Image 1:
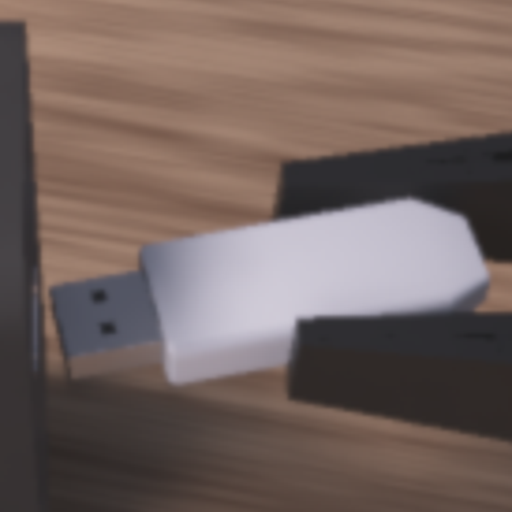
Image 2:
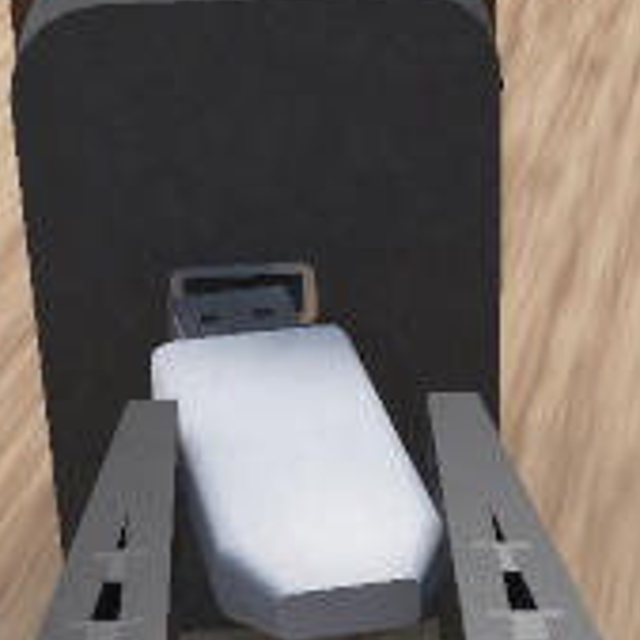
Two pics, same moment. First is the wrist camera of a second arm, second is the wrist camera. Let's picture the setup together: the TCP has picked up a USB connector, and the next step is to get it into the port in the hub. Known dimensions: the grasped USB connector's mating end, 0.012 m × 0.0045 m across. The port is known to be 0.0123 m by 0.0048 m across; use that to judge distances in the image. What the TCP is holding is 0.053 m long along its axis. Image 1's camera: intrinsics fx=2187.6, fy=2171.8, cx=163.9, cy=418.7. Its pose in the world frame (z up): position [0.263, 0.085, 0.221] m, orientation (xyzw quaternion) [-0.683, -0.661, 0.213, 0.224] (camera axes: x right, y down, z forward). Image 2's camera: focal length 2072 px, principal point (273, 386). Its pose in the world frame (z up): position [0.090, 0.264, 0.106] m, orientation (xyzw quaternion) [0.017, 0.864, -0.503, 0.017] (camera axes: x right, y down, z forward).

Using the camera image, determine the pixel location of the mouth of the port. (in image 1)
(35, 321)
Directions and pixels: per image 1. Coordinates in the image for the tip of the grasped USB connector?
(58, 332)
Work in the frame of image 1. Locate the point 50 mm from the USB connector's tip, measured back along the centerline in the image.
(449, 262)
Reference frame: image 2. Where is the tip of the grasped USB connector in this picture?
(226, 310)
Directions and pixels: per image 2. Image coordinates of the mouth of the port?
(243, 296)
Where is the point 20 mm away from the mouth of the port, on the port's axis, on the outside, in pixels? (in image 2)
(243, 395)
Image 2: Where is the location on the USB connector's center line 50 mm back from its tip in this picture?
(340, 587)
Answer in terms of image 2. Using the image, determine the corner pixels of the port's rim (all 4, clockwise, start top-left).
(181, 278), (303, 272), (304, 314), (184, 320)
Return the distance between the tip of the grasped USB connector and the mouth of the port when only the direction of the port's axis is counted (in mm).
2.8 mm
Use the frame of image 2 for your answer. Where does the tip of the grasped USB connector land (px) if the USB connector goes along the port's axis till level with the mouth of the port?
(227, 297)
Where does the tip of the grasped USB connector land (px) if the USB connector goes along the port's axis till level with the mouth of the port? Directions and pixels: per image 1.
(35, 332)
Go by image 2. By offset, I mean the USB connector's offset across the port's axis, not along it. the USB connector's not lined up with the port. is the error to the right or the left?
to the left
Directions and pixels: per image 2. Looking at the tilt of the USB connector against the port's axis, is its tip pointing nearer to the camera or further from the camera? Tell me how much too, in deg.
Further, 1°
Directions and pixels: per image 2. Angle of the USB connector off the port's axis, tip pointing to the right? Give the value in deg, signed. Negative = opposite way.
-11
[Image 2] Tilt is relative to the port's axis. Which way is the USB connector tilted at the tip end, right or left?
Left
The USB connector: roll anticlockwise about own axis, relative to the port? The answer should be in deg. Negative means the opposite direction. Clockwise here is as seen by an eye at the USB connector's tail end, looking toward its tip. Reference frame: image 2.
-2
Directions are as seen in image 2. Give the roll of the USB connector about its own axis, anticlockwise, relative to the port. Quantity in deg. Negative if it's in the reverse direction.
-2
